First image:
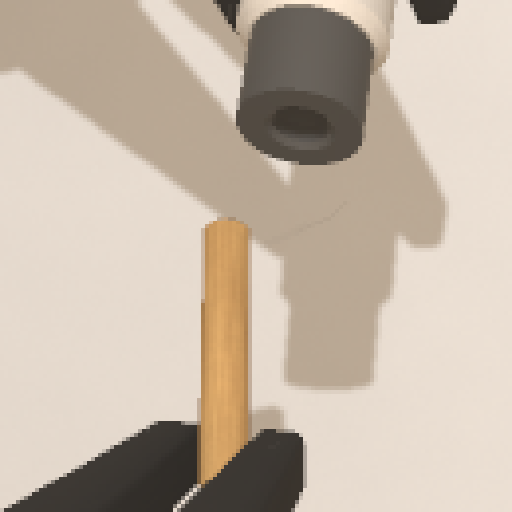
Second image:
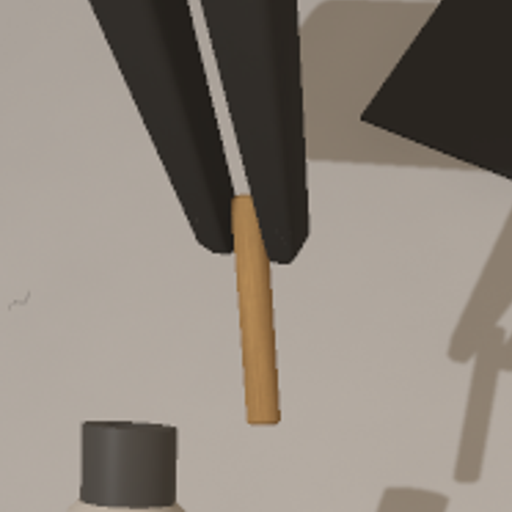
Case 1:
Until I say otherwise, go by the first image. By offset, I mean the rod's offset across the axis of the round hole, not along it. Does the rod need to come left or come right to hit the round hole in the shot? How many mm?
Right, 5.6 mm

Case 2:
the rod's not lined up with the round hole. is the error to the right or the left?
to the left

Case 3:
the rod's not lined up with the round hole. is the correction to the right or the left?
to the right

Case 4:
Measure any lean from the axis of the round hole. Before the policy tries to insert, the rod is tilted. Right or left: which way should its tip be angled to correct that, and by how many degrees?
Right, 7 degrees

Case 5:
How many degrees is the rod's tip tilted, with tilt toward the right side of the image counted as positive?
-7°

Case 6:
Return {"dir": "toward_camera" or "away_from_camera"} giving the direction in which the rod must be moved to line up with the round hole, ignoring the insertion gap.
{"dir": "toward_camera"}

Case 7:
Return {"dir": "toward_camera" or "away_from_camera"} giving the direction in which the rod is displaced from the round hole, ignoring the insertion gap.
{"dir": "away_from_camera"}
